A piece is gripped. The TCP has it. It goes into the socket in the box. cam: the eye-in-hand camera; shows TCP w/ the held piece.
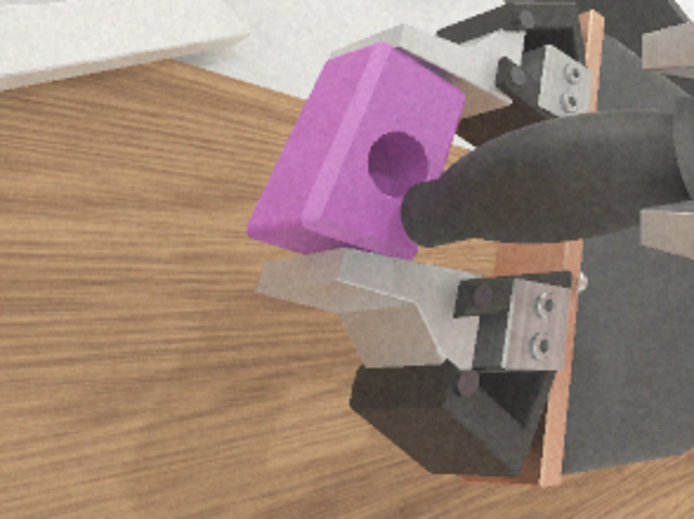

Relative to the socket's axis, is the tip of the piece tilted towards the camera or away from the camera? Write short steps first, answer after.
Tip at [424, 215]
30 mm back along its center line: [577, 180]
If it were straight, that would be at [558, 191]
The difference has a component of 23.6 px away from the camera
At about 4.05 px/mm, that's 23.6 / 4.05 = 5.8 mm
Its tail end leans asin(5.8 / 30) = 11° that way, so its tip points towards the camera
Answer: Towards

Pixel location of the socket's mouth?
[400, 164]

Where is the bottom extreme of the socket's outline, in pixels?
[406, 197]

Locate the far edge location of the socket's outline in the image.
[428, 160]

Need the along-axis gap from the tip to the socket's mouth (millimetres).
3.8

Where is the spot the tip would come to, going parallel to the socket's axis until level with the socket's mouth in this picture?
[409, 217]
